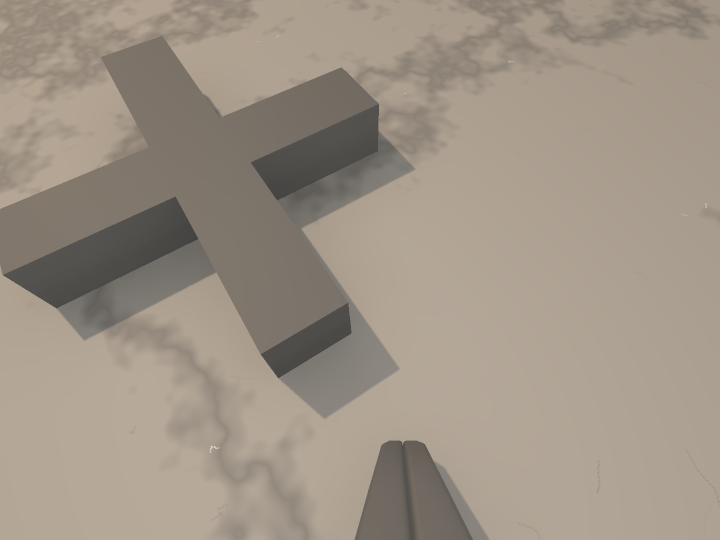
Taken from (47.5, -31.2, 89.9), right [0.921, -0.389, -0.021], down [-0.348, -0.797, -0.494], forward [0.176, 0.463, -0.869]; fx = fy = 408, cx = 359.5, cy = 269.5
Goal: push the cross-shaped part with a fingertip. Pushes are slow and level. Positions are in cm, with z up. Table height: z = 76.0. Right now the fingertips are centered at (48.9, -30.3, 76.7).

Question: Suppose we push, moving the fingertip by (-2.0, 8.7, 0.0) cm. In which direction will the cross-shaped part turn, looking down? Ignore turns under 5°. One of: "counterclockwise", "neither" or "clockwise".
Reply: neither

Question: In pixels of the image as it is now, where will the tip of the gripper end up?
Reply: (257, 246)

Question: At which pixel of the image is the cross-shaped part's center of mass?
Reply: (210, 178)

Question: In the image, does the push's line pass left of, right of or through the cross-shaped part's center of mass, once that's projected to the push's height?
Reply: Through it

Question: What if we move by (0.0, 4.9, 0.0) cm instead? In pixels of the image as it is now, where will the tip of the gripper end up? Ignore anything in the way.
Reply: (341, 308)

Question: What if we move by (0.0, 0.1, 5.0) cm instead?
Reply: (417, 411)
